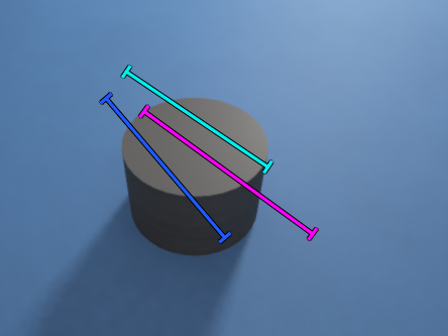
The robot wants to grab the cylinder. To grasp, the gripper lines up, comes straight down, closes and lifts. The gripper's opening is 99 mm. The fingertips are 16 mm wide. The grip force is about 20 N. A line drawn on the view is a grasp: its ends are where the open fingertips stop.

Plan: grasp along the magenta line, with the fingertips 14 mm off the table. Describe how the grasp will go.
It's held firmly, and lifts cleanly.
